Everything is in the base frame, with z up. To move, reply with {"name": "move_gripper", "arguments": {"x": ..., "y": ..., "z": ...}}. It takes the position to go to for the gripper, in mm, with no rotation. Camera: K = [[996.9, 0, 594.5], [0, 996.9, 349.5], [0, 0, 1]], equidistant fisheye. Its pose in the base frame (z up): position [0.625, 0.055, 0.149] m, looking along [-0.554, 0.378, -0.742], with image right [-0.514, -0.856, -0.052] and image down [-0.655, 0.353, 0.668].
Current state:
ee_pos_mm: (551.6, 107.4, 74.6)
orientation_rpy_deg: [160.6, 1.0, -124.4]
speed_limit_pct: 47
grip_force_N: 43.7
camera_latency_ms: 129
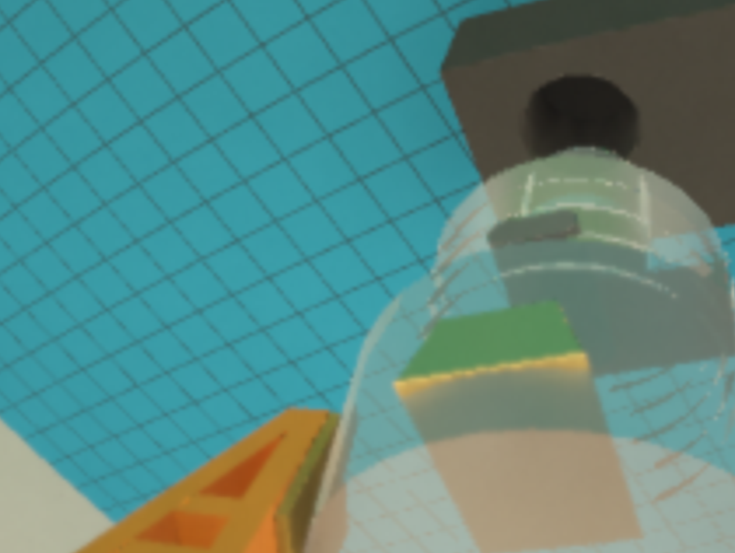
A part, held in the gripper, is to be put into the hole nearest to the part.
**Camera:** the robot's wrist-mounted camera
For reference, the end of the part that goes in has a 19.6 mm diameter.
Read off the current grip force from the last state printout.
43.7 N
